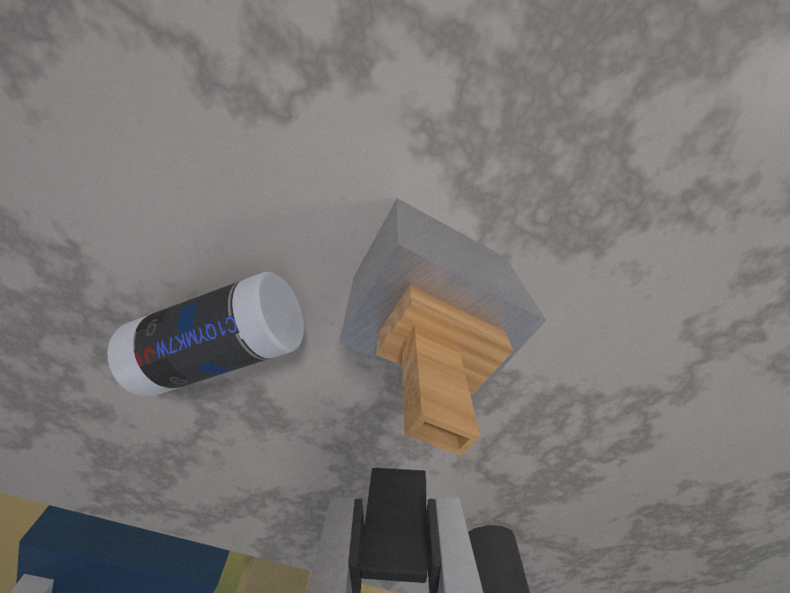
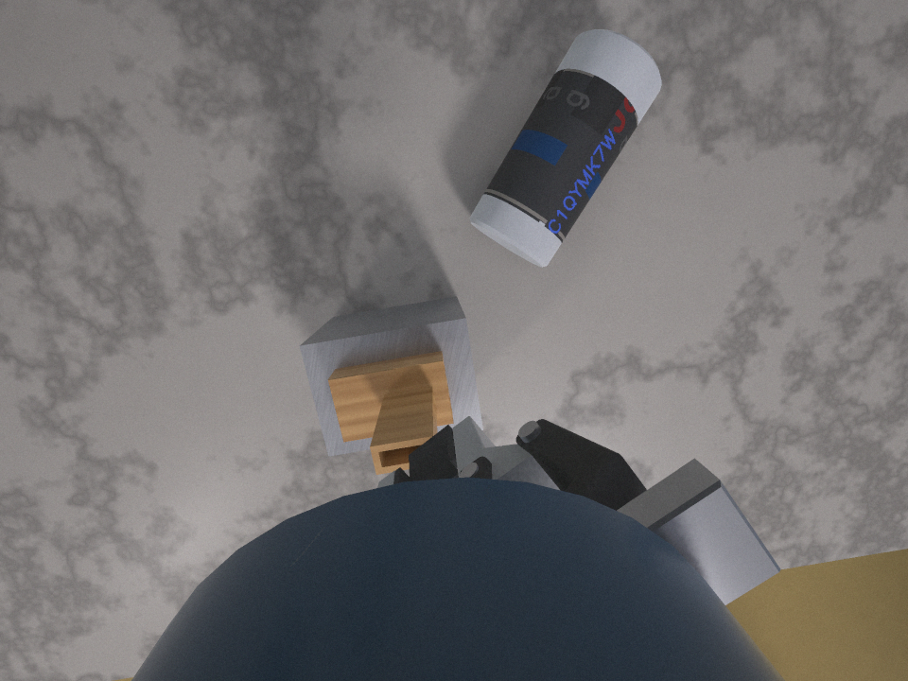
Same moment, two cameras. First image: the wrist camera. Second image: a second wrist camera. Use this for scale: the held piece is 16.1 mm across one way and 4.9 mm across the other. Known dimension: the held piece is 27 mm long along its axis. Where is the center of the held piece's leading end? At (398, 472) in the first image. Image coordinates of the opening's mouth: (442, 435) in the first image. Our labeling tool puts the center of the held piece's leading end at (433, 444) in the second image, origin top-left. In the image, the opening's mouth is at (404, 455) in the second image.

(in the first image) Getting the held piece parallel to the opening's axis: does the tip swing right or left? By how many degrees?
left, 3°
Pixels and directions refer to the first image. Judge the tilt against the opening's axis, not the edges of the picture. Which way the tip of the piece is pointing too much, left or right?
It points too much to the right.
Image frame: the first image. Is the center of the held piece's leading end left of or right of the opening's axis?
left
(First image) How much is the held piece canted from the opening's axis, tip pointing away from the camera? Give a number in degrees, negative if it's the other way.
2
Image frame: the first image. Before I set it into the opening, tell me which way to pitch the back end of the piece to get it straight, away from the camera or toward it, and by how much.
Away from the camera by 2°
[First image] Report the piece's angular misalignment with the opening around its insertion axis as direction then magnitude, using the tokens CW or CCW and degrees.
CCW 29
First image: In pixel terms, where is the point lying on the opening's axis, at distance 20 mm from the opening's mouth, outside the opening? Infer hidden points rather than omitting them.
(450, 496)
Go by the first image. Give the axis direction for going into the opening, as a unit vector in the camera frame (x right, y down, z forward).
[0.00, -0.51, 0.86]
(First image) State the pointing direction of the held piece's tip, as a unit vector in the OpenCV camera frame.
[0.06, -0.48, 0.88]
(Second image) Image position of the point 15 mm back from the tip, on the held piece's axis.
(437, 469)
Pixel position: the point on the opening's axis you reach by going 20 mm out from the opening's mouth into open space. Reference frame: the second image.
(400, 489)
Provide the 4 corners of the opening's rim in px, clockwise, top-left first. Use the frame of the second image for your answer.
(378, 452), (427, 443), (430, 459), (381, 467)
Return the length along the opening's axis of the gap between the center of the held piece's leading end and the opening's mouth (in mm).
11.6 mm
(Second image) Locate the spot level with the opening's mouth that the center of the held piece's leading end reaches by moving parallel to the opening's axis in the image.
(432, 427)
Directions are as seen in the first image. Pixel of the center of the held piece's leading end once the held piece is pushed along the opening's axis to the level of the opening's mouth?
(398, 440)
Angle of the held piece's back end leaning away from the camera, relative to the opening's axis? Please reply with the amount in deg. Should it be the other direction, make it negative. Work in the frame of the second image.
-1
